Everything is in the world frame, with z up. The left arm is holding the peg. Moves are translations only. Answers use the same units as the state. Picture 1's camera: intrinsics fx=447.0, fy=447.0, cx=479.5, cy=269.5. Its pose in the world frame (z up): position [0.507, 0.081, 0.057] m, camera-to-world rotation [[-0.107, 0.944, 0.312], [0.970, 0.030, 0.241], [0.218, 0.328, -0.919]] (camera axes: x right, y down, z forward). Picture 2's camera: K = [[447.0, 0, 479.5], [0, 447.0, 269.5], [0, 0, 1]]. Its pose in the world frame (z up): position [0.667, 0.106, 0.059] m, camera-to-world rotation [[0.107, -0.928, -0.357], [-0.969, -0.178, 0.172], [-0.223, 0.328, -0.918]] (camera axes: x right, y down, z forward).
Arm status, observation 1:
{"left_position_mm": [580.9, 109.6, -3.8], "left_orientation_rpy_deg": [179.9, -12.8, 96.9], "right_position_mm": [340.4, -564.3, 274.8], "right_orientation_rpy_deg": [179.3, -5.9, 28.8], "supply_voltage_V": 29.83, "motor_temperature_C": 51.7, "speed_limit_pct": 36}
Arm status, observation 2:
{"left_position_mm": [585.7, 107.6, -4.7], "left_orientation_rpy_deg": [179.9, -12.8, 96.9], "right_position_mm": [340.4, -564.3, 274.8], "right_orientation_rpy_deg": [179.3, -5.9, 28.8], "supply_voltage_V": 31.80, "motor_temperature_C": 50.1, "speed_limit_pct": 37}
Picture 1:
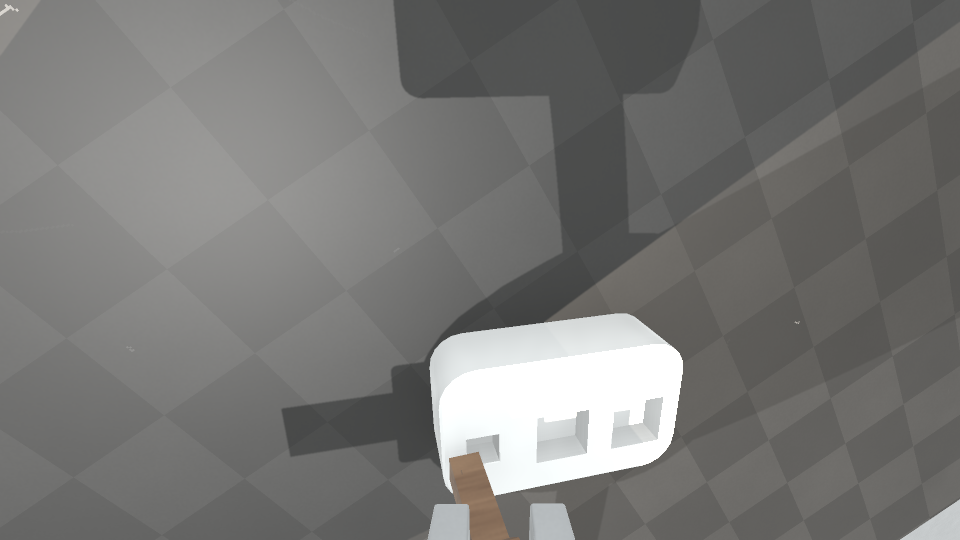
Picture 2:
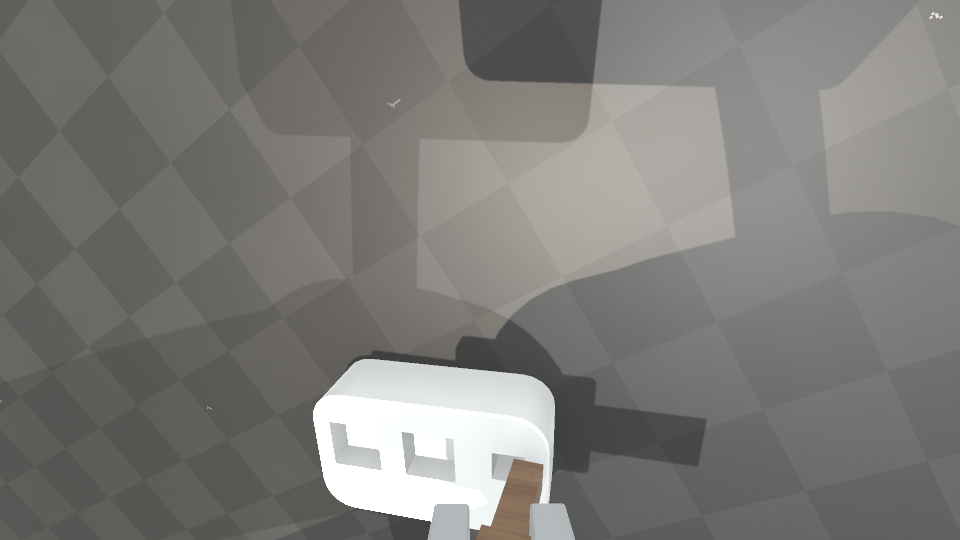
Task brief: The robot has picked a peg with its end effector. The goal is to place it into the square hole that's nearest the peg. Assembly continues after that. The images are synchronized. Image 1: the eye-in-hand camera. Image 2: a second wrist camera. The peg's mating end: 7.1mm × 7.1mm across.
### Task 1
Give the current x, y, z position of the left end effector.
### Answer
[585.7, 107.6, -4.7]
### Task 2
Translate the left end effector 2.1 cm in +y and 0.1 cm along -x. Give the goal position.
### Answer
[584.7, 128.6, -4.7]
